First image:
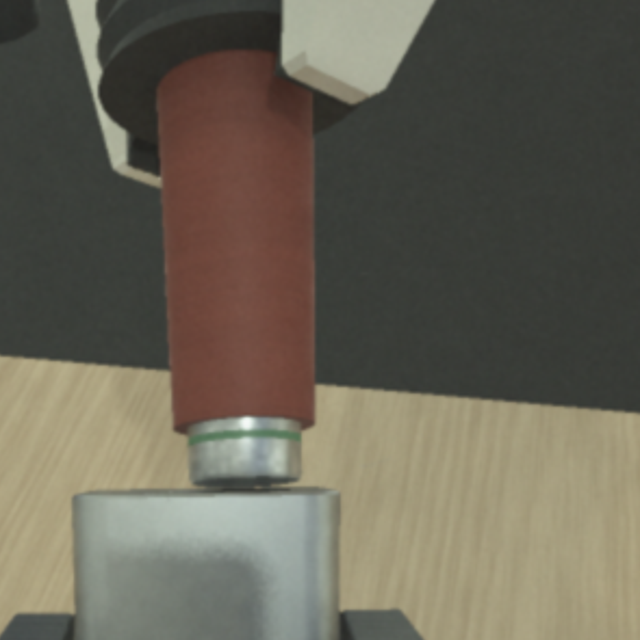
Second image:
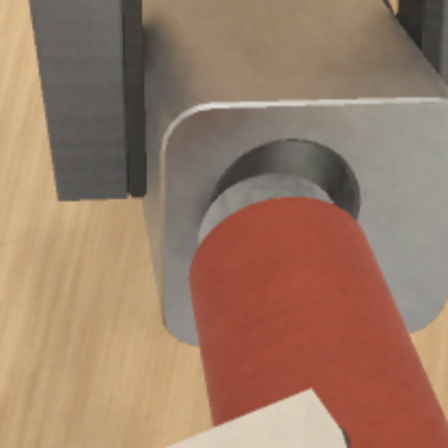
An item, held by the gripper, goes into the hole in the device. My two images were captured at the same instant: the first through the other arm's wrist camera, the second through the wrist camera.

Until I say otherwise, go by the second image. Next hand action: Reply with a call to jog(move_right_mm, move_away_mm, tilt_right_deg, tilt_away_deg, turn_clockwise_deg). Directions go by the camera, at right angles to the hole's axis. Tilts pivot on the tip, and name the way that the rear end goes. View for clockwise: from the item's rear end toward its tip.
jog(2.3, -0.9, 2, -7, 0)

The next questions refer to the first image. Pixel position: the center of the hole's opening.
[230, 490]

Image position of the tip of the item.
[245, 482]

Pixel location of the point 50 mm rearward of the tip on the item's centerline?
[234, 84]

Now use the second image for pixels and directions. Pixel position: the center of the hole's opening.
[285, 209]

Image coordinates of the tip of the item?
[267, 229]

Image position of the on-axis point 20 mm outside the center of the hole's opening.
[328, 322]

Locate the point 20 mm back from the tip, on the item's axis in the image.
[308, 367]

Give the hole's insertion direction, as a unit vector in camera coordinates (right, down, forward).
[-0.16, -0.54, 0.82]

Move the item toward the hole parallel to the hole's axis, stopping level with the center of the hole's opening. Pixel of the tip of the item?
[266, 224]

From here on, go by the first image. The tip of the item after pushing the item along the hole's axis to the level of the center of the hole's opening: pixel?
[245, 489]
